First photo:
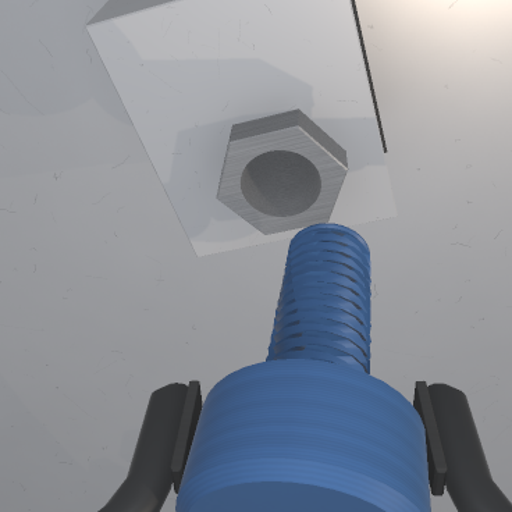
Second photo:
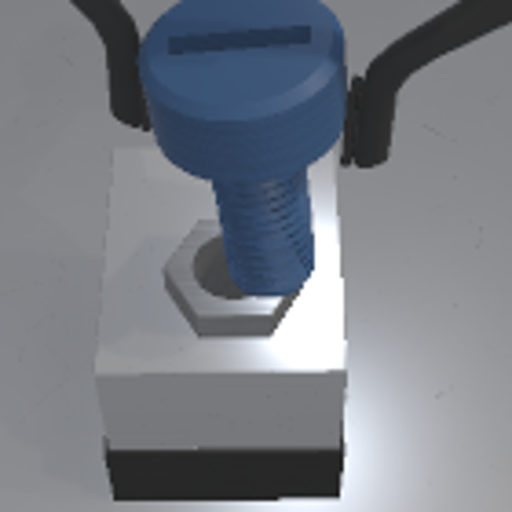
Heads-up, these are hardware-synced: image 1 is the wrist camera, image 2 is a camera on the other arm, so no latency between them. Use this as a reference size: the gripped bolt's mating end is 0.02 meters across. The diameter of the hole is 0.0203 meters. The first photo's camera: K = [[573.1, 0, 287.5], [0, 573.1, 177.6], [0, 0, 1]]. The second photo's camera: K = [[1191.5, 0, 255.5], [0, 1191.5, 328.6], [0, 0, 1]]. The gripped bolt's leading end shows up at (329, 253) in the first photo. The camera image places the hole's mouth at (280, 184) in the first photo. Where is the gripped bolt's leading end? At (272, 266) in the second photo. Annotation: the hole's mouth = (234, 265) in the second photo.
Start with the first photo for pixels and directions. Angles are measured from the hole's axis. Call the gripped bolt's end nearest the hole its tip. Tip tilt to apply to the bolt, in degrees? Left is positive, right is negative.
+6°
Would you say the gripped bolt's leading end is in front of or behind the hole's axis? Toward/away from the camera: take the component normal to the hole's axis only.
behind
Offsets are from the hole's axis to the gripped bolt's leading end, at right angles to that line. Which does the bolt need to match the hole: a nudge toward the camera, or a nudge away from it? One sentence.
It needs a nudge toward the camera.
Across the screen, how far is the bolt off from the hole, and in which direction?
11.7 mm to the right
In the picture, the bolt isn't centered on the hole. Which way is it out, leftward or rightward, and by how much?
Rightward, 11.7 mm
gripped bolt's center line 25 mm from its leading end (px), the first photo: (321, 335)
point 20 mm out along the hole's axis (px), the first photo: (278, 236)
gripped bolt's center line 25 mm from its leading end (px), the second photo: (261, 189)
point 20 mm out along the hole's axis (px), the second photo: (232, 211)
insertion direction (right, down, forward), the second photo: [0.00, 0.57, 0.82]
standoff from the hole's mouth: 1.50 cm
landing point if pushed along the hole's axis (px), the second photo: (272, 306)
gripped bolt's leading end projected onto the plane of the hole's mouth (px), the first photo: (327, 214)
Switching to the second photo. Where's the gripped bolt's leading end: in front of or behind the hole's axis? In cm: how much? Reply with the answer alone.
1.21 cm in front
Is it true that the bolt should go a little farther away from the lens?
Yes
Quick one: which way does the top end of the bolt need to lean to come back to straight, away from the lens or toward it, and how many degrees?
Toward the lens, 2°
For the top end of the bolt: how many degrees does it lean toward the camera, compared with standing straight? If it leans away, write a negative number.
-2°
